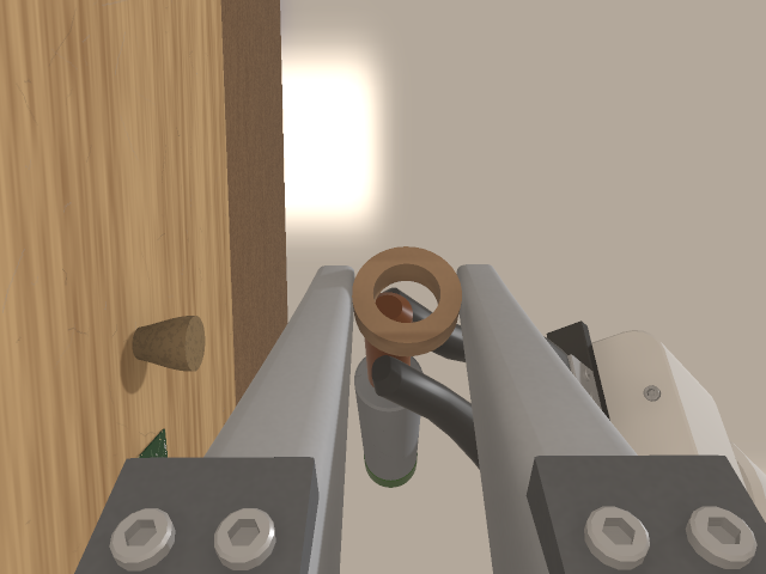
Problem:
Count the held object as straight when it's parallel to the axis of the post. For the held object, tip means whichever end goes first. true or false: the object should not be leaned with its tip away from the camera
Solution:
true
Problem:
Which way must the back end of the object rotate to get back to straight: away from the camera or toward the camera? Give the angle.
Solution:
Away from the camera, 5.7°
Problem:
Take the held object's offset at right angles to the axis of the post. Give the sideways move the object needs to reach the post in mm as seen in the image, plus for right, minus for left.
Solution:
-3.5 mm
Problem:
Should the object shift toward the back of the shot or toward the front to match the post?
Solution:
Toward the back
